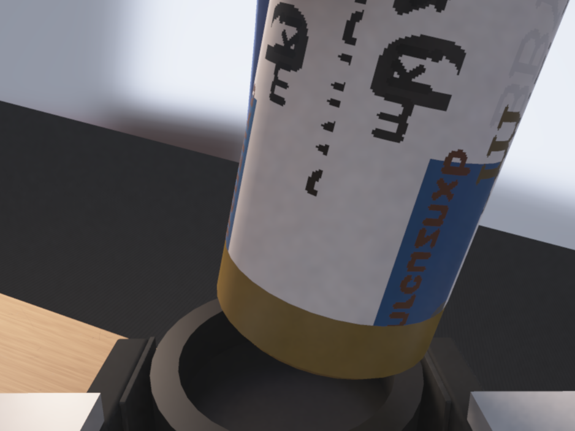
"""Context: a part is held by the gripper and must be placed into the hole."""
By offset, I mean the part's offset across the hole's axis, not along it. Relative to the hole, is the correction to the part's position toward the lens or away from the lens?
Away from the lens
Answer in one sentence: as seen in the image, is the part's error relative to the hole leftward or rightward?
Its error is rightward.
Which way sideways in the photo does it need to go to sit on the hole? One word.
left
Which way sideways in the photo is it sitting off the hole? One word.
right
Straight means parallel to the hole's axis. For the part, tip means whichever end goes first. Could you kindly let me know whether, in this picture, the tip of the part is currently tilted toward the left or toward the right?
The tip is tilted toward the left.
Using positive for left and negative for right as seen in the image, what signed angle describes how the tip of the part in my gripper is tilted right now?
11°
